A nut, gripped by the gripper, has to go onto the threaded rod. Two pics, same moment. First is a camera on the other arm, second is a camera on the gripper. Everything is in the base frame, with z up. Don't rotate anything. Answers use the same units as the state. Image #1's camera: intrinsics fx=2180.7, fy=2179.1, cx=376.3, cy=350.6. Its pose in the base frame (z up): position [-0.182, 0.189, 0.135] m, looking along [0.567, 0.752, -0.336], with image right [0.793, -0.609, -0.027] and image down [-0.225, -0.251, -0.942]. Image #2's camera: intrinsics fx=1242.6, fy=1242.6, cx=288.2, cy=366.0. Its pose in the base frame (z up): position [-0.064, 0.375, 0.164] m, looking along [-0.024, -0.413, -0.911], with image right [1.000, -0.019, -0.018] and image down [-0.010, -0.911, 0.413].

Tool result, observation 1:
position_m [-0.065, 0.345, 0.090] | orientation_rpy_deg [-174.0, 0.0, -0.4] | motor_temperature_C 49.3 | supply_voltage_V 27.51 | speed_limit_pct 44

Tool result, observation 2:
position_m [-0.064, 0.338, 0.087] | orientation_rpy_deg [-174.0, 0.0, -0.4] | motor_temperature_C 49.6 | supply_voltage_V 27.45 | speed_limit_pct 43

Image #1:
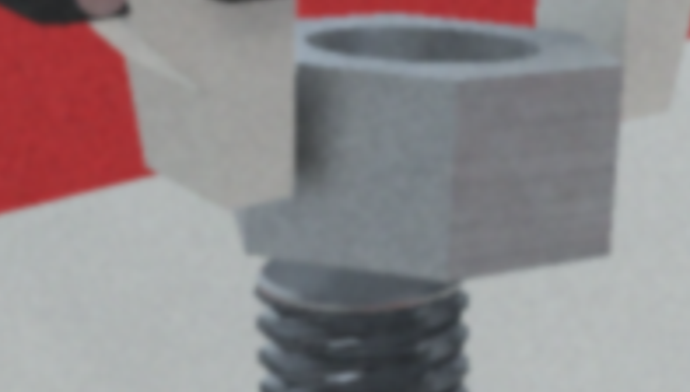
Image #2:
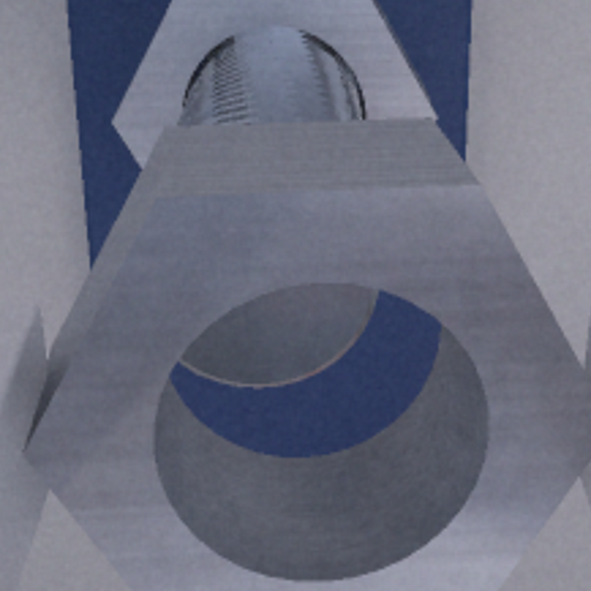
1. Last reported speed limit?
43%
